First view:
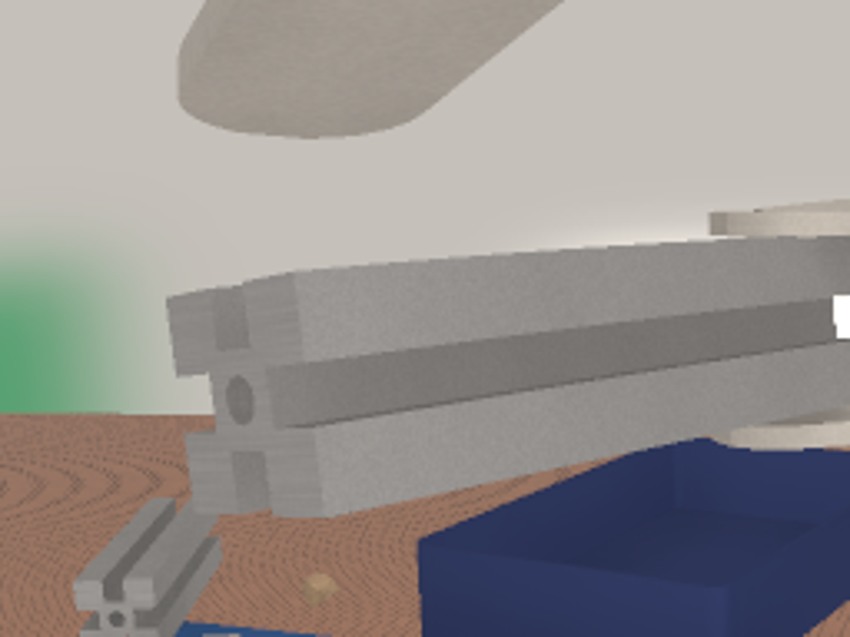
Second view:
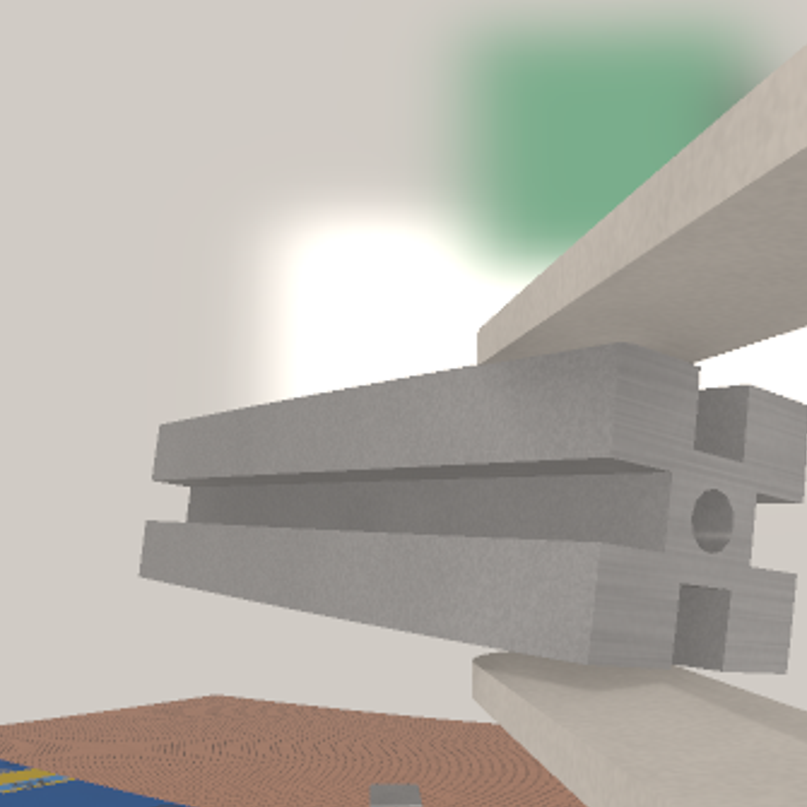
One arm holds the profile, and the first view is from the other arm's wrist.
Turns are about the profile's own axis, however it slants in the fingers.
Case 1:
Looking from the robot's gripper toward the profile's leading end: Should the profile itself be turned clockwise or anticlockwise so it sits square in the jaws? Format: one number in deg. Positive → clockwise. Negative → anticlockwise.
-7
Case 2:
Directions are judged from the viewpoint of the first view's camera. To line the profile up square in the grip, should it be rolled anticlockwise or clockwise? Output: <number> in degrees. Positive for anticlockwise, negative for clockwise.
-7
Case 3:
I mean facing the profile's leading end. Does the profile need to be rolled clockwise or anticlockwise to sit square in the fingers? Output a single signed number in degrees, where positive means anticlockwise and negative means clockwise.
-7
